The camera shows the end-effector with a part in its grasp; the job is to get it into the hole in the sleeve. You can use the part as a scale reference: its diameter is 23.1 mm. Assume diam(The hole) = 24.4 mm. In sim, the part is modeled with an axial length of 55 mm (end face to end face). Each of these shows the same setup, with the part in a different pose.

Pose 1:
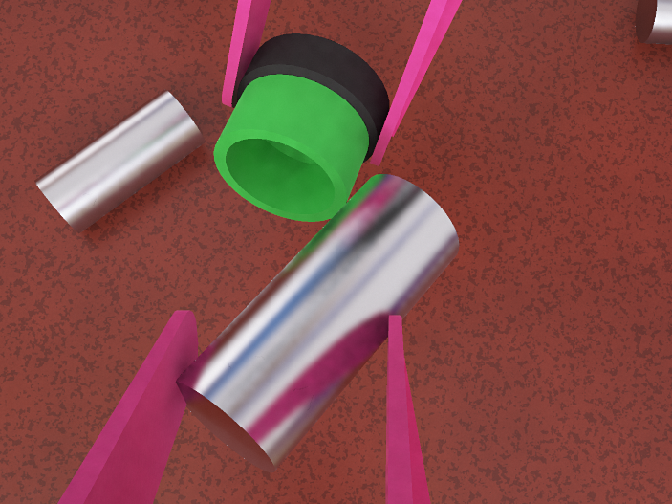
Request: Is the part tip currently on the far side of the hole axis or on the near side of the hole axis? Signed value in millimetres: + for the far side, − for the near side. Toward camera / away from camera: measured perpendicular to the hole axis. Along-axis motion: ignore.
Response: -12.0
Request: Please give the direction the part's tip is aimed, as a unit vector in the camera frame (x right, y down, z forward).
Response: [0.59, -0.69, 0.42]

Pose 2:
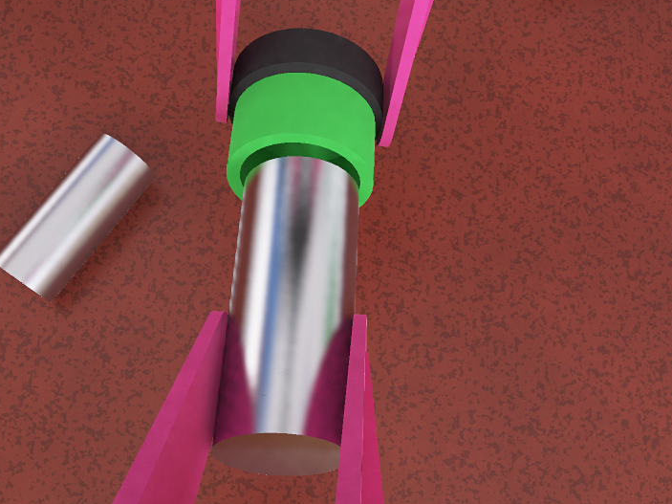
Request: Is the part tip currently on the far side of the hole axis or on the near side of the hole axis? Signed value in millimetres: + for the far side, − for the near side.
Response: -0.1
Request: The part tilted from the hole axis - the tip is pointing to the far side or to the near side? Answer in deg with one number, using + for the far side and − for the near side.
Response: 0
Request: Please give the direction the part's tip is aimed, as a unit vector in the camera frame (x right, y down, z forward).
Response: [0.00, -0.87, 0.49]

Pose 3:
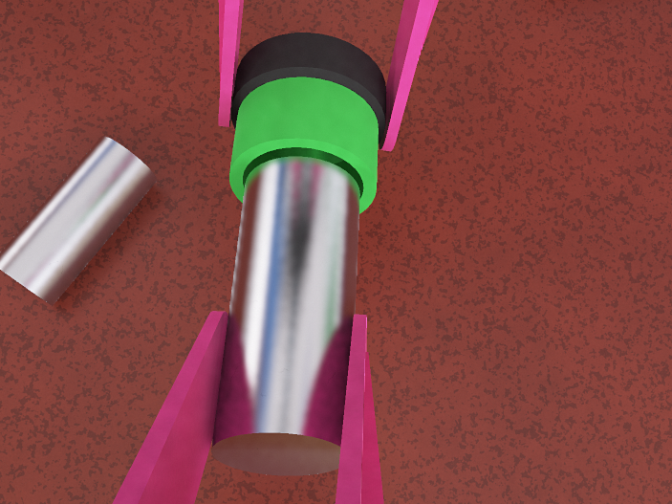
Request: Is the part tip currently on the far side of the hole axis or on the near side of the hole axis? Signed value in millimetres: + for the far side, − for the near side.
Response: 0.0
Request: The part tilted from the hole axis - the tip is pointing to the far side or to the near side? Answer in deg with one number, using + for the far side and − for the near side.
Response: 0
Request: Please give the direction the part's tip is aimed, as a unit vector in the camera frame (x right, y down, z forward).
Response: [0.01, -0.87, 0.50]

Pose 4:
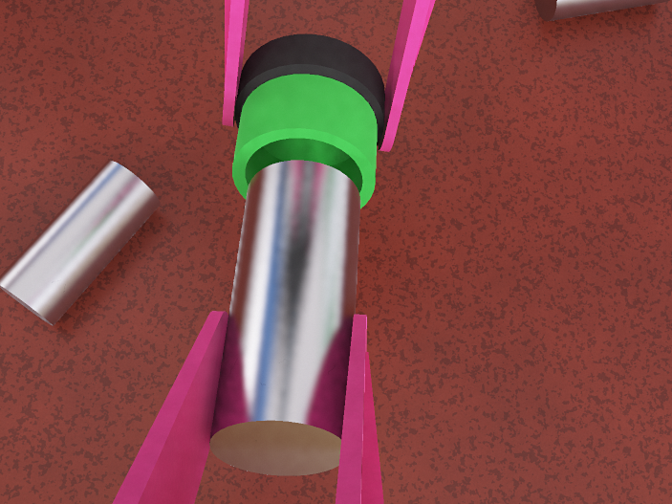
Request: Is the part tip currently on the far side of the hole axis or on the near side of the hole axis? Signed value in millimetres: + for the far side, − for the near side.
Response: -0.2
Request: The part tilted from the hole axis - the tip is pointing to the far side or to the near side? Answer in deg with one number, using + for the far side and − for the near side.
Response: 0
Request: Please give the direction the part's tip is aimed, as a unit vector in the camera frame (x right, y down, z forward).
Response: [0.01, -0.82, 0.57]

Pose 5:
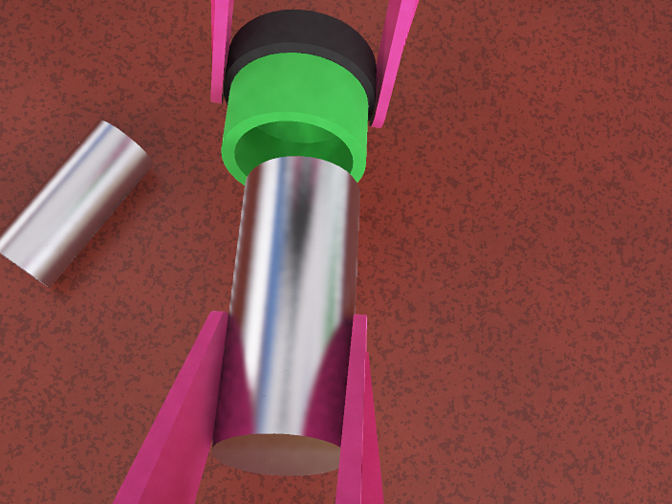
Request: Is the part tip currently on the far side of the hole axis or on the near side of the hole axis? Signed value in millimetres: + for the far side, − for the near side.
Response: -0.5
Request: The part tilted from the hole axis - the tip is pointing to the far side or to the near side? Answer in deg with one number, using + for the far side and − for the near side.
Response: 0
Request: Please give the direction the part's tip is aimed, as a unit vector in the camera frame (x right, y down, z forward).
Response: [0.01, -0.87, 0.49]

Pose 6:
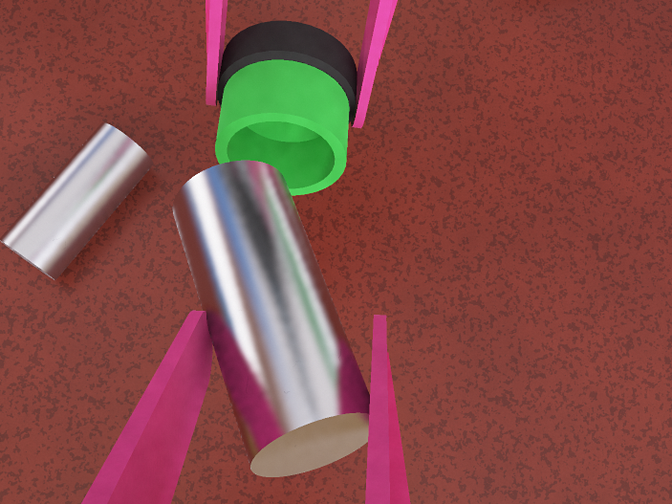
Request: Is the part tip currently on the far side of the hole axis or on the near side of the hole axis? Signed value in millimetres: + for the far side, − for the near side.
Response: -12.0
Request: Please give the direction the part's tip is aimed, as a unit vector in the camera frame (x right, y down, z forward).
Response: [-0.36, -0.81, 0.46]

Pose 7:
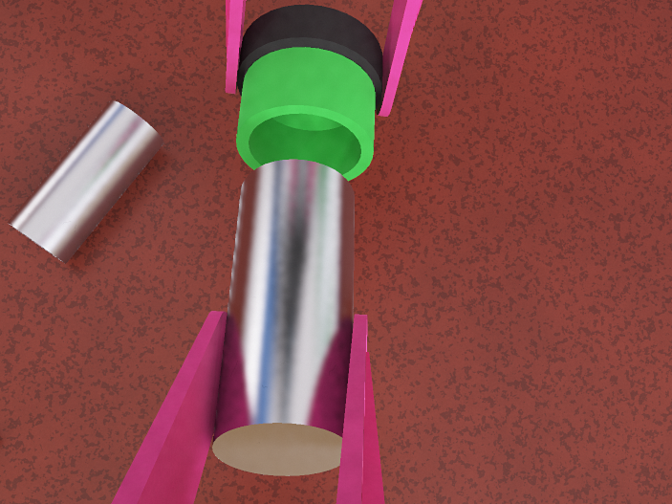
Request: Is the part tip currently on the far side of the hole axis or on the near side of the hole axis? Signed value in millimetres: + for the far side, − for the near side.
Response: -4.6
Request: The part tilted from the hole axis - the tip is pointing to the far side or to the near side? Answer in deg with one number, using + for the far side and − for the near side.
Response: 7
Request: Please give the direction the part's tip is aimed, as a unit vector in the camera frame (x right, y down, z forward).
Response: [-0.02, -0.83, 0.55]

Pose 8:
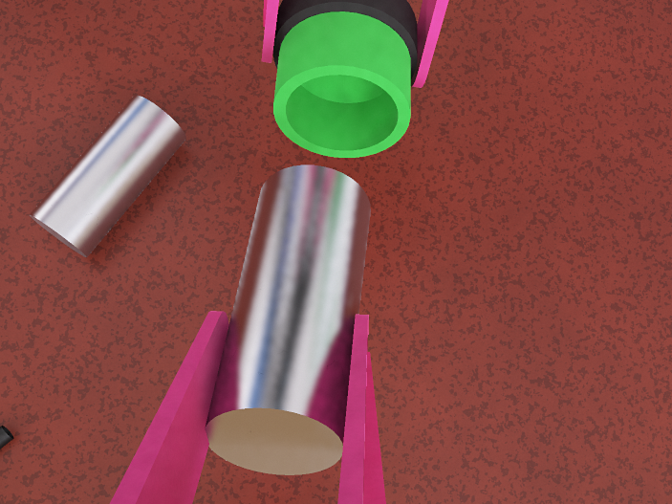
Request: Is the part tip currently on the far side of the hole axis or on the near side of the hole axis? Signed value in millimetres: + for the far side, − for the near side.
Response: 3.5
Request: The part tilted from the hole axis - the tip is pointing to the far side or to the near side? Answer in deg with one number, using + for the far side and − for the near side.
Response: 9
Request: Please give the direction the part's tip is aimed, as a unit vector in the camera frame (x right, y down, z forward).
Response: [0.06, -0.78, 0.63]
